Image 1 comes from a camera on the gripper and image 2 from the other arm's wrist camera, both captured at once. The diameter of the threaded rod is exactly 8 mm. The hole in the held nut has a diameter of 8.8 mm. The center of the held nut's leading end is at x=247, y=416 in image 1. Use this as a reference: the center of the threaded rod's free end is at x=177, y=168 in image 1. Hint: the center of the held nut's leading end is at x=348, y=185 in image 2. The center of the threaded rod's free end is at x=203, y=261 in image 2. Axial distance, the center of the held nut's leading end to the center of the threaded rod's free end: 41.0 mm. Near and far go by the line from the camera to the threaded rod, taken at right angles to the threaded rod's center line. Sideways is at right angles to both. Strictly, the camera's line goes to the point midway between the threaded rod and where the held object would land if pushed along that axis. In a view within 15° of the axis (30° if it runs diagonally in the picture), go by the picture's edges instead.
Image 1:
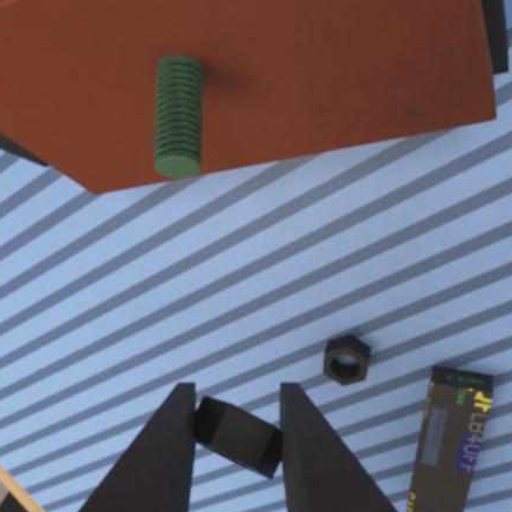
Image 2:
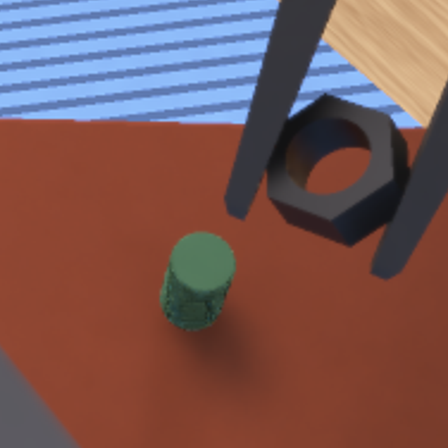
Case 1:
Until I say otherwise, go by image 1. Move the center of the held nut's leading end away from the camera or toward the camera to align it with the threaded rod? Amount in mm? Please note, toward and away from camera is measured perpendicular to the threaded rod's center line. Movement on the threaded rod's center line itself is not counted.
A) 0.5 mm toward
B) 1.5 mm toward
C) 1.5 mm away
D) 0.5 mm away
C

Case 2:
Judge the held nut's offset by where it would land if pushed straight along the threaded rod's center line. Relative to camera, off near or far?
Near

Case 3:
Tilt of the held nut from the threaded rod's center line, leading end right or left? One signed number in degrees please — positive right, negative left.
26

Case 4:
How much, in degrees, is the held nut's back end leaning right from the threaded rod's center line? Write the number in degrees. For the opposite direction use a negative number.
-26

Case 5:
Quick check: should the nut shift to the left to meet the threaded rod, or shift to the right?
It should shift to the left.

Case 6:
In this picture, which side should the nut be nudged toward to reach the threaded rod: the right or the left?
It should be nudged toward the left.
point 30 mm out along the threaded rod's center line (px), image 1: x=174, y=347
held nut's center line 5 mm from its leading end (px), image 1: x=233, y=446
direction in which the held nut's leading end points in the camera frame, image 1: [0.45, -0.88, 0.19]
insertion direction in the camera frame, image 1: [0.00, -0.97, 0.23]
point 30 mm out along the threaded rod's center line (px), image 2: x=228, y=184
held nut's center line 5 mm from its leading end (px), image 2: x=333, y=163
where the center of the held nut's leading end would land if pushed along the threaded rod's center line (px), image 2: x=296, y=291
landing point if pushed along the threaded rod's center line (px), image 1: x=247, y=165
